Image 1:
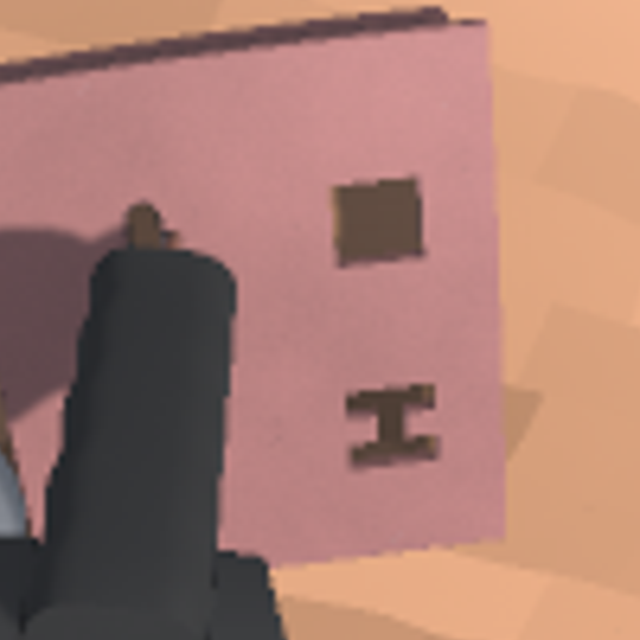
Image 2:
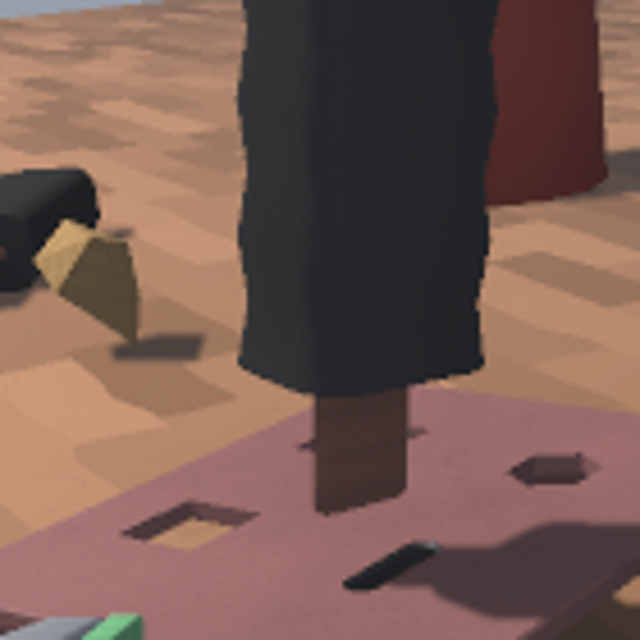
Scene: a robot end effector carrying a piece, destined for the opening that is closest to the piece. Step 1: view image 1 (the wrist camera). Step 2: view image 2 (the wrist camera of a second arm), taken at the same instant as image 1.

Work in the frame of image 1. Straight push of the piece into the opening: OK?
Not yet. Swing the piece's tail end 6.7° right and 5.4° towards the camera, pivoting on its leading end. Twist it 10.9° counterclockwise, as seen from its tail end. Shift the piece 3 mm left and 1 mm away from the camera. Then guide it straight in.

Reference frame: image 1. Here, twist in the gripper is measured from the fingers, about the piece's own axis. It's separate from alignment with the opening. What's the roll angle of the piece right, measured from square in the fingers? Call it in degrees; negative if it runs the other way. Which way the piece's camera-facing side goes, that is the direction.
0.2

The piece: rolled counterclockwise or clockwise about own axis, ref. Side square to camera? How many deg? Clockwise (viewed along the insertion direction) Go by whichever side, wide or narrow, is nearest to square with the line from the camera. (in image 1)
Counterclockwise, 3.8°
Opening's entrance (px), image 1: (147, 252)
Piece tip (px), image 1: (170, 267)
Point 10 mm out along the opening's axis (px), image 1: (149, 283)
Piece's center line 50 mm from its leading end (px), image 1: (137, 500)
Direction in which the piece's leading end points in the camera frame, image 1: [0.09, -0.67, 0.73]
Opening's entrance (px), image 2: (393, 565)
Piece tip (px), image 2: (360, 502)
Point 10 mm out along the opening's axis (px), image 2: (383, 486)
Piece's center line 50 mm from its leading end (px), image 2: (371, 55)
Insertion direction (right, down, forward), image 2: [0.06, 0.91, 0.42]
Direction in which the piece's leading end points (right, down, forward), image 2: [-0.09, 0.91, 0.41]
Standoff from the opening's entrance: 8 mm
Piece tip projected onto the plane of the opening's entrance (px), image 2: (368, 564)
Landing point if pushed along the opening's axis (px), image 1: (168, 243)
